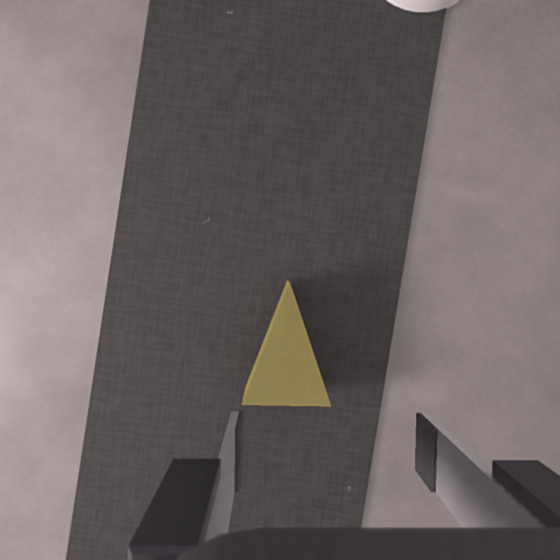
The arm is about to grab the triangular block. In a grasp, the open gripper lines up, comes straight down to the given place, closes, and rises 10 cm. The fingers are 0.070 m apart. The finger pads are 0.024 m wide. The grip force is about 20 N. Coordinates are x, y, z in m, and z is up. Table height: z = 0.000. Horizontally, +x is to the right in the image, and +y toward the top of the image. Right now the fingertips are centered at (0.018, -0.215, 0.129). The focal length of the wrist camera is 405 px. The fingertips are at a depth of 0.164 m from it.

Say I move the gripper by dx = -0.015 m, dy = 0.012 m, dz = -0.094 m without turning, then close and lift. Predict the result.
It's held firmly, and lifts cleanly.

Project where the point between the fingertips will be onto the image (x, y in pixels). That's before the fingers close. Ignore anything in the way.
(284, 360)

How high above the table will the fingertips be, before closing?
0.035 m

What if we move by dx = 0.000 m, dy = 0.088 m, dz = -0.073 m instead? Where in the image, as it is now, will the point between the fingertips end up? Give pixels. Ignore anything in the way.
(311, 238)
